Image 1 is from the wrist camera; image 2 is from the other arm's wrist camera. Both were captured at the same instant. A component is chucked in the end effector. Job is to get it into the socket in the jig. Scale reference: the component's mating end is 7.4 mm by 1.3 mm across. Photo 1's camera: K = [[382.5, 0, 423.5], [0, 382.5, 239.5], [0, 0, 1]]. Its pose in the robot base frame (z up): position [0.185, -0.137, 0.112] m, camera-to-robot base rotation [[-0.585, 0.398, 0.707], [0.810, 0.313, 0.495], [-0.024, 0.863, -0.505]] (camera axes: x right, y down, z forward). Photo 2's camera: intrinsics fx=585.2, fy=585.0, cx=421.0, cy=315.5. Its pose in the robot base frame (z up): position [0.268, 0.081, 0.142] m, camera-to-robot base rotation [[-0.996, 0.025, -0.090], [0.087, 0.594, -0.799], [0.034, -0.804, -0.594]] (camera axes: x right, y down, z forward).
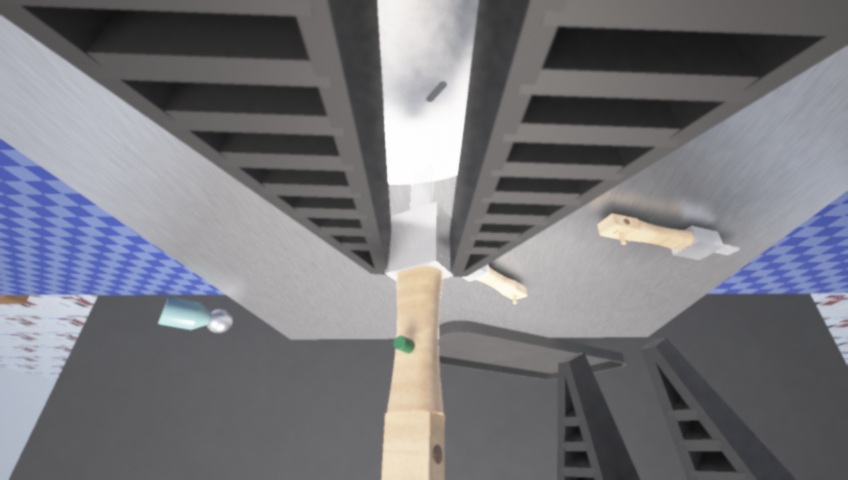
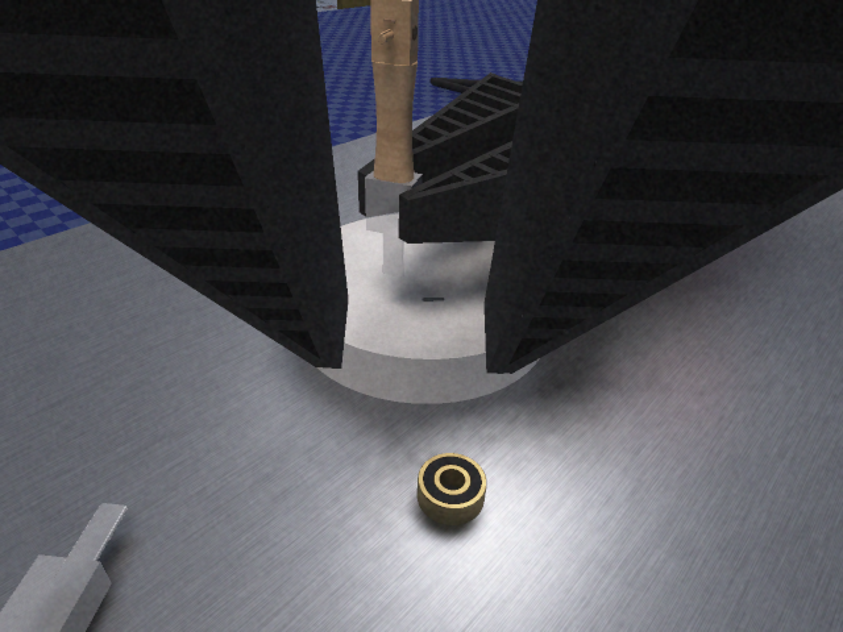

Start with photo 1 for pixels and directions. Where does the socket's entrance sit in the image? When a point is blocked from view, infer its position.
[436, 91]
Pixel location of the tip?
[422, 169]
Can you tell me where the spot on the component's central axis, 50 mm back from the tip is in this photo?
[417, 330]
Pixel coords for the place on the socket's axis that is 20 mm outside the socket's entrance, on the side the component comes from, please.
[435, 143]
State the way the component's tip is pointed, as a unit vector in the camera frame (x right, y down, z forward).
[0.02, -0.86, 0.51]
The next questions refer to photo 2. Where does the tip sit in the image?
[393, 274]
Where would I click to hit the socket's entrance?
[433, 299]
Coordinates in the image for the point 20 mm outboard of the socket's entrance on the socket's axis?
[435, 251]
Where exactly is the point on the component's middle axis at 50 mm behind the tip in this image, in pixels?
[394, 127]
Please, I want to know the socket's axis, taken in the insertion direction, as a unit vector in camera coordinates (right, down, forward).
[-0.03, 0.80, 0.59]
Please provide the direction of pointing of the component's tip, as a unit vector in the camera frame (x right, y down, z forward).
[-0.03, 0.80, 0.59]
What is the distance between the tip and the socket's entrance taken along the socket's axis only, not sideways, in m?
0.0151 m
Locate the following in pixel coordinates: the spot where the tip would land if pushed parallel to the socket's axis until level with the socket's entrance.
[393, 310]
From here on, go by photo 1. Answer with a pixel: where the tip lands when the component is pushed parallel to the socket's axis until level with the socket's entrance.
[424, 133]
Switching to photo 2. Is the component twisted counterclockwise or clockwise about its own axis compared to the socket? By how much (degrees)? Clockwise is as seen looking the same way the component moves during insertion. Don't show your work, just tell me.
clockwise, 24°
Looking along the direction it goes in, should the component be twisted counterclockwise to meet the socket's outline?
Yes.
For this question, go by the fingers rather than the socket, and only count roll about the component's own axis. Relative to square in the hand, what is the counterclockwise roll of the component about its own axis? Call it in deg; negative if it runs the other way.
32
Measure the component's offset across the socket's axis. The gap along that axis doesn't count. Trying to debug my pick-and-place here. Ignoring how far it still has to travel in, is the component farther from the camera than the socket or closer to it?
Closer
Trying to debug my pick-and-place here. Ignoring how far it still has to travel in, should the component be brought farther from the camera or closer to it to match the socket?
Farther
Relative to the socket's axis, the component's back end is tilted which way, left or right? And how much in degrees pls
0°
